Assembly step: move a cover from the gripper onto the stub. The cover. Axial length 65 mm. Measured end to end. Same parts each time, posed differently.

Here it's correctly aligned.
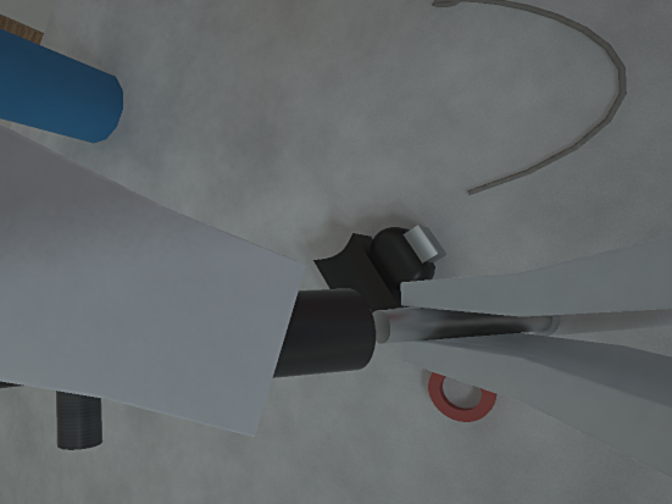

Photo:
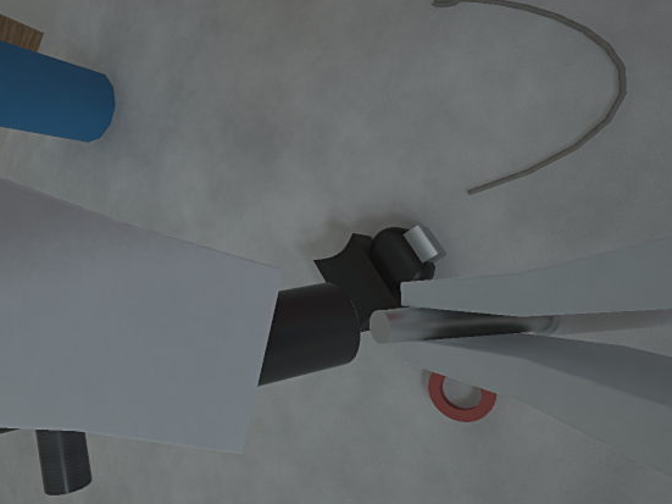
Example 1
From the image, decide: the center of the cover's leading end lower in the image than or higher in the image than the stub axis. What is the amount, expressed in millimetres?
1.1 mm higher

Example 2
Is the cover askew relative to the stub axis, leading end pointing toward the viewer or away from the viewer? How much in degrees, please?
2.8 deg away

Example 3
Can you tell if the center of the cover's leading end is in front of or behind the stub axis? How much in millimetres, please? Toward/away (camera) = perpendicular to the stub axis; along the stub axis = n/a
1.1 mm in front

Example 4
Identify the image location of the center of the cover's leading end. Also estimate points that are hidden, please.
[334, 323]

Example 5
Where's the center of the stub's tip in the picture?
[379, 326]

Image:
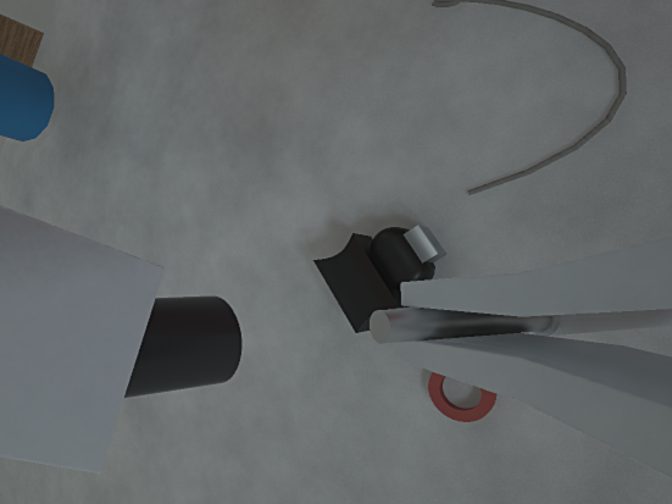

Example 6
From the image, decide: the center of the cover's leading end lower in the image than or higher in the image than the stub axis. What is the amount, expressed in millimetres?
0.1 mm lower

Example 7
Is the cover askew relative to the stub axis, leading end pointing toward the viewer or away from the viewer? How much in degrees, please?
17.0 deg away

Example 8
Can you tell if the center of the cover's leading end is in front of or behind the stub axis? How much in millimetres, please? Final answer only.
1.2 mm behind

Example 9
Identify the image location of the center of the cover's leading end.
[215, 338]

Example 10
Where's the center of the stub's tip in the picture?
[379, 326]

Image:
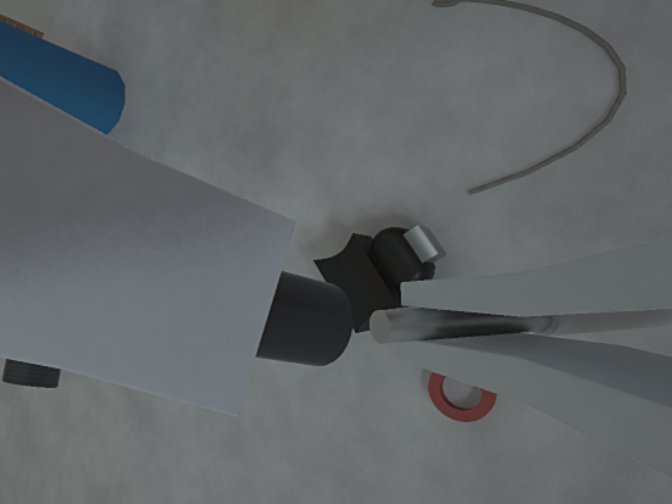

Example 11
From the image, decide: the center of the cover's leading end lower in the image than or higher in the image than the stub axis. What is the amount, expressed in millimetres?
1.0 mm higher

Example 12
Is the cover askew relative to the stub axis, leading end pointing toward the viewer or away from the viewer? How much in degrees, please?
16.4 deg away

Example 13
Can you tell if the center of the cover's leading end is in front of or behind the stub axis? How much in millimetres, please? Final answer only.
1.3 mm in front

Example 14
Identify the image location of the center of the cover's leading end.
[321, 324]

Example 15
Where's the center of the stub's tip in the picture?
[379, 326]

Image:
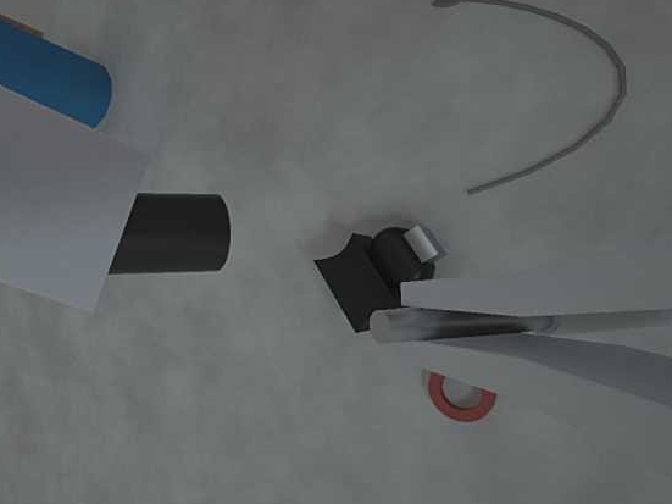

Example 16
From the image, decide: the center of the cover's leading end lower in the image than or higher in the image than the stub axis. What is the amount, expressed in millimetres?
16.4 mm higher

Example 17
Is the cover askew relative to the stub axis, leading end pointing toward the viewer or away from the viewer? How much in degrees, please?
0.0 deg

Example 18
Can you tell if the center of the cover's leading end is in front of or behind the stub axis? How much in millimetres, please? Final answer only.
8.6 mm behind

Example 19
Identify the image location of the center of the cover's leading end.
[217, 232]

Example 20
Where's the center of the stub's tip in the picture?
[379, 326]

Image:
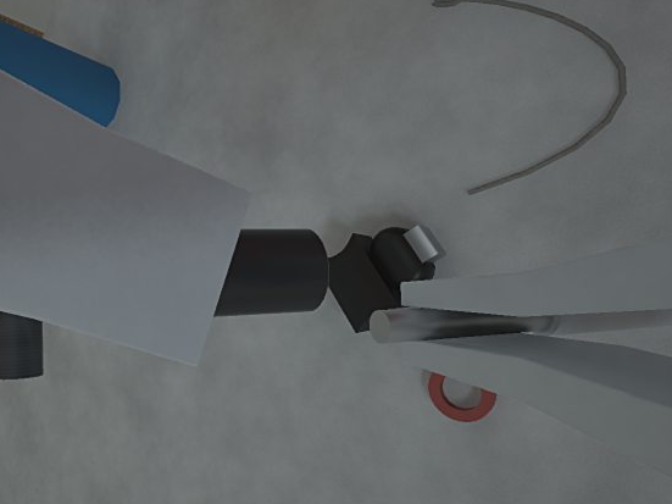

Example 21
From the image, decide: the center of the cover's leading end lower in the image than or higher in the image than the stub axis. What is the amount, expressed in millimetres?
9.5 mm higher

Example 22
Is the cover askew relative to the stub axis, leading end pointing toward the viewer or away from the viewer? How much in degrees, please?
0.0 deg

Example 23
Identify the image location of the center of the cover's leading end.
[307, 270]

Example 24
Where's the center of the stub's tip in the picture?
[379, 326]

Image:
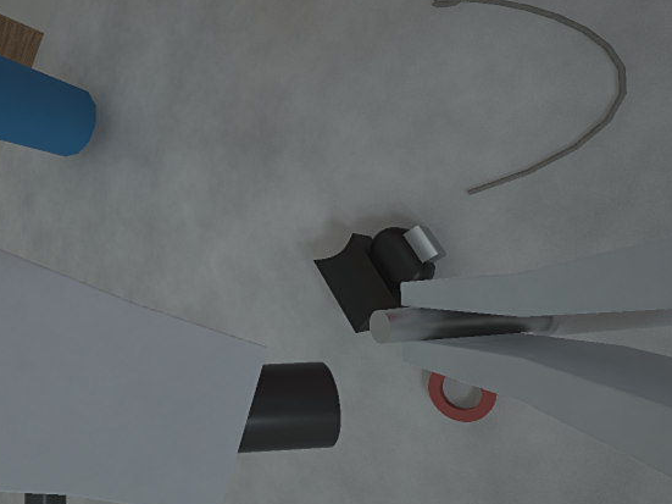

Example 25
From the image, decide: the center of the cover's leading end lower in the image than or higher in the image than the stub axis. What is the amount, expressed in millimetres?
11.0 mm lower

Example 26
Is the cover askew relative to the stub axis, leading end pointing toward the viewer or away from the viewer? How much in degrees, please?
11.7 deg toward

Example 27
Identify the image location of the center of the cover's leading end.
[326, 403]

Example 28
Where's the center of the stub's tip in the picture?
[379, 326]

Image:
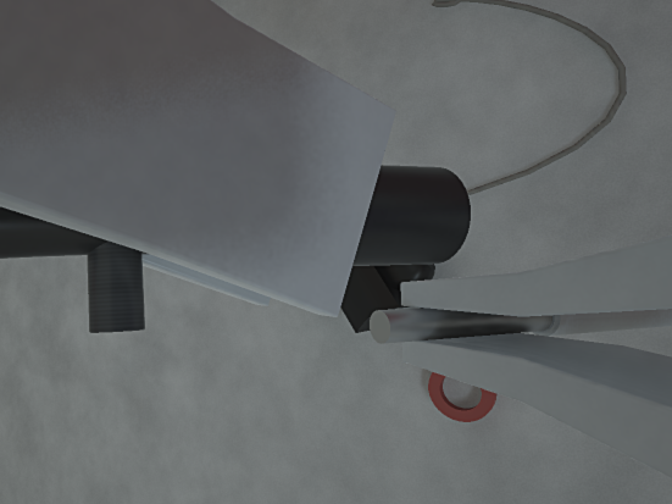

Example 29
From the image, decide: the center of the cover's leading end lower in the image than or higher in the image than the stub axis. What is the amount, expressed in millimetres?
15.9 mm higher

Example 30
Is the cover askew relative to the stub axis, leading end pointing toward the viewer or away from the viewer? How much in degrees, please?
0.0 deg

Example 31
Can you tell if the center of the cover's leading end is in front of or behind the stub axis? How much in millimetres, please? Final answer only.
16.2 mm in front

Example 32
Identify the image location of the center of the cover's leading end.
[434, 215]

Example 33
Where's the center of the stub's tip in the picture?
[379, 326]
